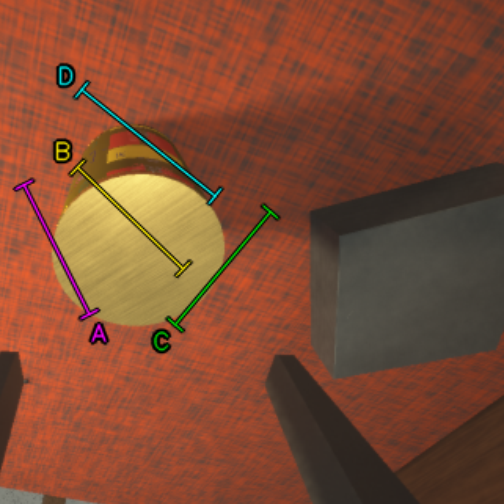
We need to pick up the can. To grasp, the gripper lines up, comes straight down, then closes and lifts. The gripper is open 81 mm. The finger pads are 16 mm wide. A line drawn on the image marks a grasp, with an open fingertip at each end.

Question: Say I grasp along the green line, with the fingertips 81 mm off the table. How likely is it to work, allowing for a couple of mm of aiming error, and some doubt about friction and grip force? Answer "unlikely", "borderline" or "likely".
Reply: unlikely
